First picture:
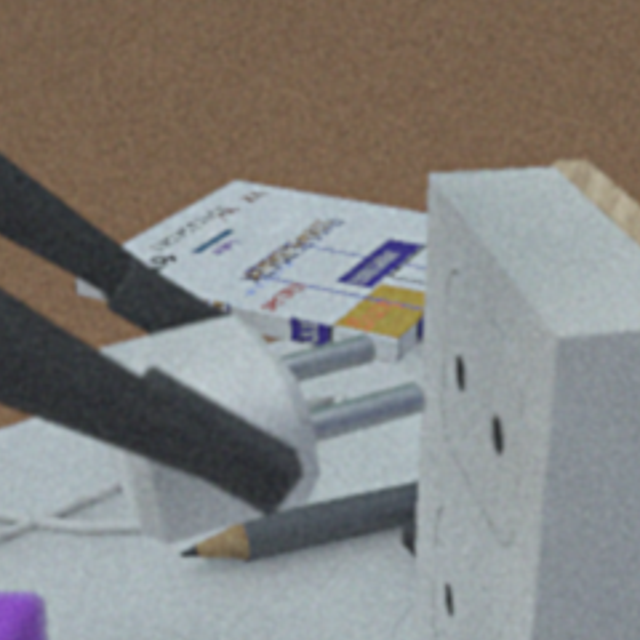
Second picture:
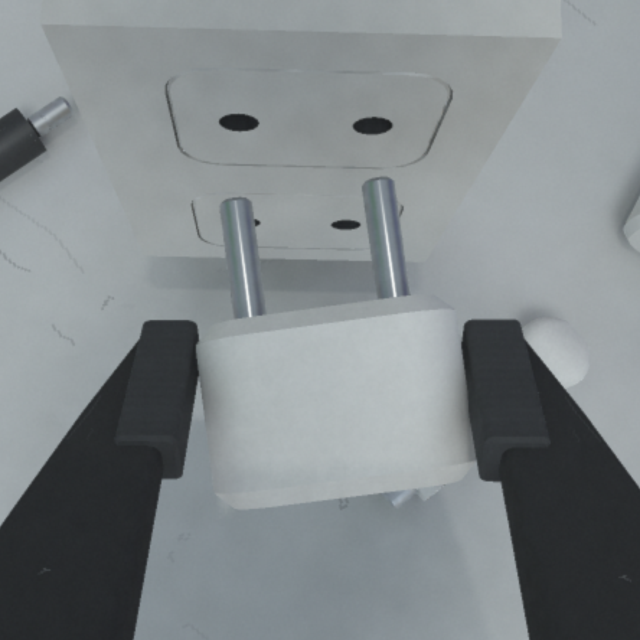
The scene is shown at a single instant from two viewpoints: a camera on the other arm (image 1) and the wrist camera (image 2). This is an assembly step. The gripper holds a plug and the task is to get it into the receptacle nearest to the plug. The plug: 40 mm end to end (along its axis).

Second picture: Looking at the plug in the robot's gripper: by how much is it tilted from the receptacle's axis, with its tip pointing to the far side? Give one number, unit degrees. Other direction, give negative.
-7
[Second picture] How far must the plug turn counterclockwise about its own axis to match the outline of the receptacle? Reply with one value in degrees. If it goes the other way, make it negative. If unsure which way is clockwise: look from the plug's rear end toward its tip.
-4
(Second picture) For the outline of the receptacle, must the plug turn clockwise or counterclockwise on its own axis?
Clockwise
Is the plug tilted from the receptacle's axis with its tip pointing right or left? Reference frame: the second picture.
Left
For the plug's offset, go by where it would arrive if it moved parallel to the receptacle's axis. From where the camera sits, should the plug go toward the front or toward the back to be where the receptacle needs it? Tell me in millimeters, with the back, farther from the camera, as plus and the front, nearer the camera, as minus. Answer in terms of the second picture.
+6 mm
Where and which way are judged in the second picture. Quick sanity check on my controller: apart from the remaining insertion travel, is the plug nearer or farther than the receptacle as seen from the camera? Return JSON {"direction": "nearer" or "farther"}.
{"direction": "nearer"}
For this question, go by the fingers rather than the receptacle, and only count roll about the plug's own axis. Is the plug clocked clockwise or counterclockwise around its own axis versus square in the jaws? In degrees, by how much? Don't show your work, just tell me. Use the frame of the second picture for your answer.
0°
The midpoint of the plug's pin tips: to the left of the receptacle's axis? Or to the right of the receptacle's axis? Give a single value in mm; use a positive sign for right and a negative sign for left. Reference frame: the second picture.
0
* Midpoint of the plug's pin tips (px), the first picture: (395, 370)
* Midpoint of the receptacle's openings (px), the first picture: (478, 403)
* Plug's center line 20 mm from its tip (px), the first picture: (258, 408)
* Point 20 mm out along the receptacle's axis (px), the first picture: (342, 416)
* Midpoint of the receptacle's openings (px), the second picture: (305, 124)
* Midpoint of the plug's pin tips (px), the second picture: (306, 190)
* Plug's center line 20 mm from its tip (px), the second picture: (326, 339)
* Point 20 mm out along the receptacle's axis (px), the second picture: (304, 259)
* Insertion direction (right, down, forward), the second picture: [0.02, -0.98, 0.18]
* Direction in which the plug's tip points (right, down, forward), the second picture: [-0.13, -0.99, 0.06]
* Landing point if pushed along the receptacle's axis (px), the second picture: (307, 103)
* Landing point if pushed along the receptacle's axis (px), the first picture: (480, 363)
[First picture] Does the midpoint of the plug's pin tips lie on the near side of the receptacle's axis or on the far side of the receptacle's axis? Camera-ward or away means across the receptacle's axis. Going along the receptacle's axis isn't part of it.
Near side
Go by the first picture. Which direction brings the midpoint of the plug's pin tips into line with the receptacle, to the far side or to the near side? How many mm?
Far side, 3 mm
